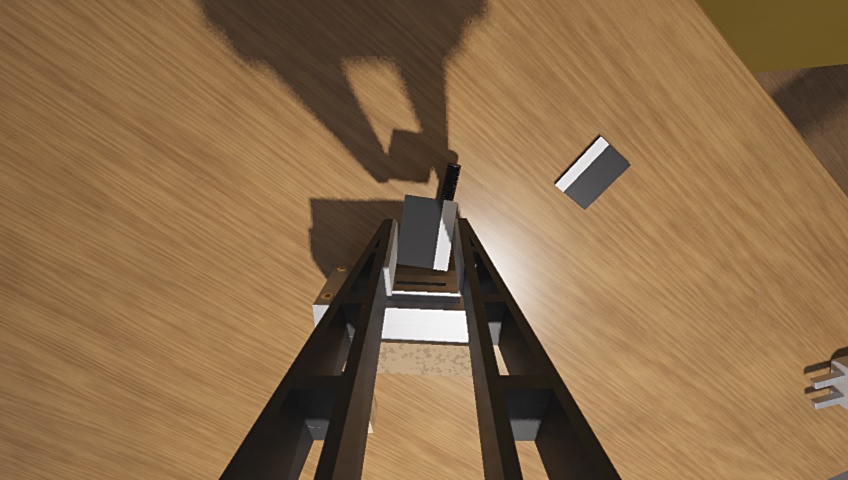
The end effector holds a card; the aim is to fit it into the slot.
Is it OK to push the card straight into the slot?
Not yet. Tilt the card's rear end 6 degrees left and 17 degrees towards the camera, pivoting on its leading end. Shift the card 5.4 mm away from the camera. Then push it straight in.
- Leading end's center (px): x=421, y=266
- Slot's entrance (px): x=421, y=283
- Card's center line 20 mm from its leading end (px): x=427, y=224
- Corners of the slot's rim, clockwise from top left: x=396, y=280, x=445, y=283, x=446, y=286, x=395, y=283
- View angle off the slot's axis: 59 degrees
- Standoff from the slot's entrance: 12.4 mm
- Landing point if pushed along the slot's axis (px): x=420, y=289
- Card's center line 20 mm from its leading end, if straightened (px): x=422, y=226
